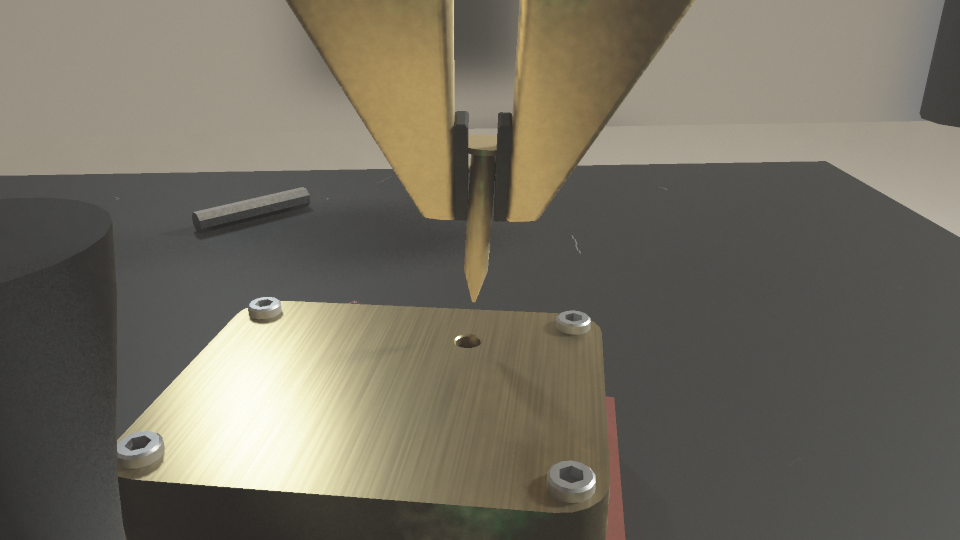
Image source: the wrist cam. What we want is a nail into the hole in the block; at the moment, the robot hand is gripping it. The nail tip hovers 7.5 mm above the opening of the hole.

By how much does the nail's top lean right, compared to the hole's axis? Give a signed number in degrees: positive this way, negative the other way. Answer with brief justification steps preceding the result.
Tip at (473, 301)
30 mm back along its center line: (484, 146)
If it were straight, that would be at (471, 144)
The difference has a component of 13.2 px right
At about 5.82 px/mm, that's 13.2 / 5.82 = 2.3 mm
Its top leans asin(2.3 / 30) = 4° that way, so its tip points left
Final answer: 4
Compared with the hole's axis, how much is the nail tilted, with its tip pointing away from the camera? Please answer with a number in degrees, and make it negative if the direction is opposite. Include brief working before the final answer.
If it were straight, the nail would be seen about 64° from end-on
It's seen about 62° from end-on
Its top leans 64 - 62 = 2° closer to the camera, so its tip points farther from the camera
Final answer: 2
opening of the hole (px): (468, 340)
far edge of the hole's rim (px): (468, 334)
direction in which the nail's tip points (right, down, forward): [-0.06, 0.90, 0.43]
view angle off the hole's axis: 61°
